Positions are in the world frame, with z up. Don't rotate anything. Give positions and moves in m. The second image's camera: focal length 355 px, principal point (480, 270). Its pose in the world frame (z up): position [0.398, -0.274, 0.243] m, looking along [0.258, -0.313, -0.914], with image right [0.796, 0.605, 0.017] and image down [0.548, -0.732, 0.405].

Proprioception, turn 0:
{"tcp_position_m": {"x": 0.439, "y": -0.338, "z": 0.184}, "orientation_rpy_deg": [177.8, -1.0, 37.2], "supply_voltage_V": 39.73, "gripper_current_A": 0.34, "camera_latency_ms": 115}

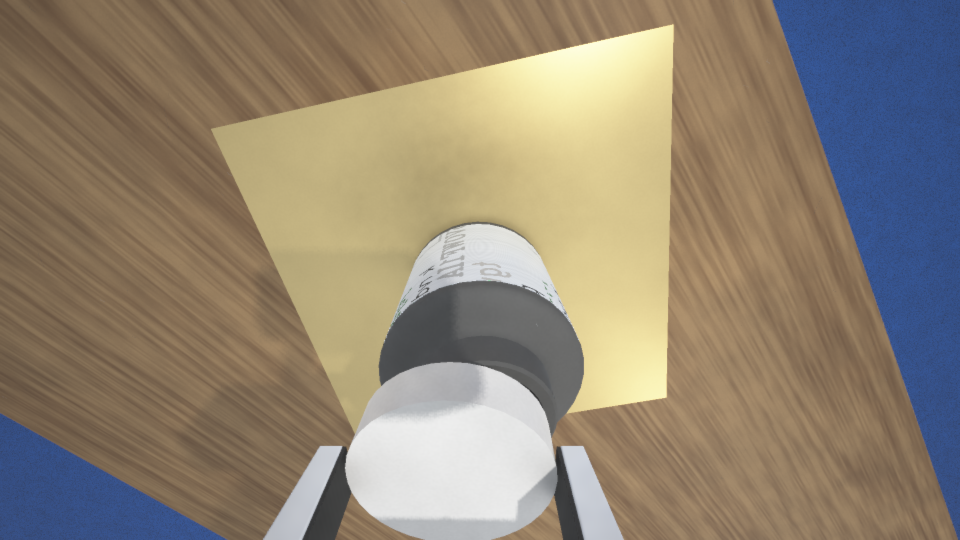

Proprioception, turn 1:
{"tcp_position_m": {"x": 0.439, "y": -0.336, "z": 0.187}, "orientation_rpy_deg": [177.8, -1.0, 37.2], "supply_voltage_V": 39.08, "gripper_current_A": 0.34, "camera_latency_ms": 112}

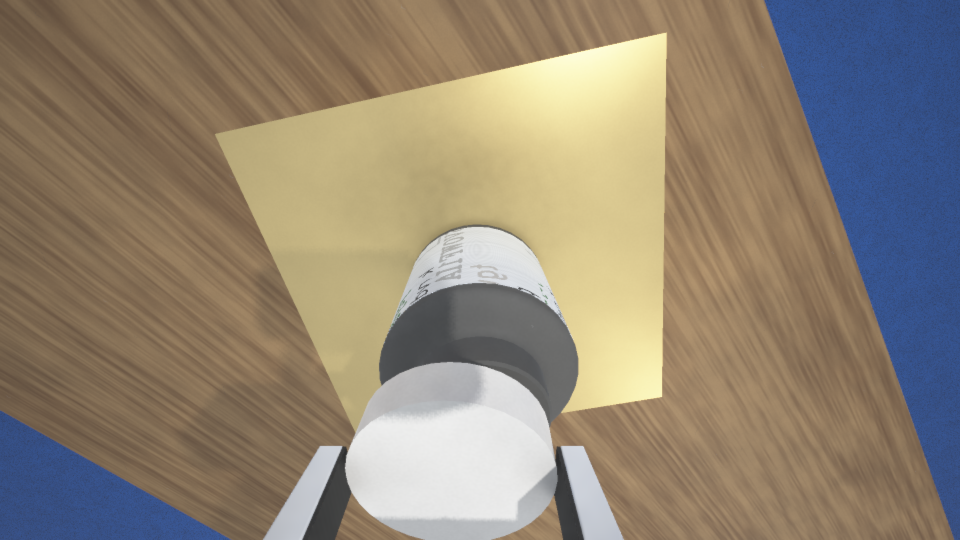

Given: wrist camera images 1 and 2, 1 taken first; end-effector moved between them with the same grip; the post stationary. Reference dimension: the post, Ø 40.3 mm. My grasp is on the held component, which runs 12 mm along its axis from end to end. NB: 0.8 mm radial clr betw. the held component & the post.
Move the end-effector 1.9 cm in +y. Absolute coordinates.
{"x": 0.439, "y": -0.317, "z": 0.187}
